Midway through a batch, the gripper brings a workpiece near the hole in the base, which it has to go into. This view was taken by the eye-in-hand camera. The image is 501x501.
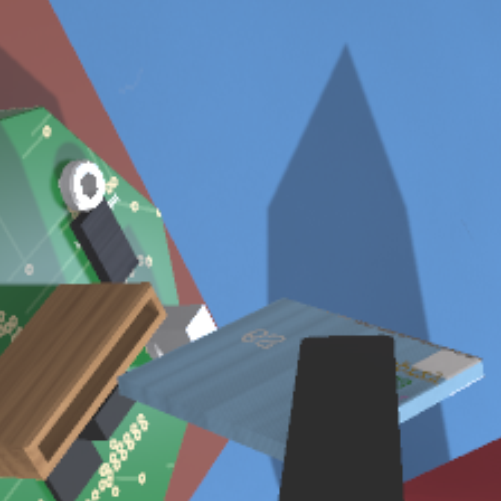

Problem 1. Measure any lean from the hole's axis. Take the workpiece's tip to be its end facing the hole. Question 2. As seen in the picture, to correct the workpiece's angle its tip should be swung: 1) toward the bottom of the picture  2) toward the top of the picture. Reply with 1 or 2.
1
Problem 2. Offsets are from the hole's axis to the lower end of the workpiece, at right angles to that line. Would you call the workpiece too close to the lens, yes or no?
No
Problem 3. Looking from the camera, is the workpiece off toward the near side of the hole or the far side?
Far side
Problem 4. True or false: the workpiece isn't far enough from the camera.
False
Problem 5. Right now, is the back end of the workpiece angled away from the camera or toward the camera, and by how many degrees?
Toward the camera, 14 degrees
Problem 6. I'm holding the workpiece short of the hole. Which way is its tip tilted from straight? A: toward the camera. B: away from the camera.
B
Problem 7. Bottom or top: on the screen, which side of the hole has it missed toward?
top
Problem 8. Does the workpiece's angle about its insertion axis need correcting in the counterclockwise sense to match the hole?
Yes.
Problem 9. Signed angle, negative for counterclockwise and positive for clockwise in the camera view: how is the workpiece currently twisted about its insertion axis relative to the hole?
17°
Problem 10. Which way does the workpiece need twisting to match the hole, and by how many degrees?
Counterclockwise, 17°
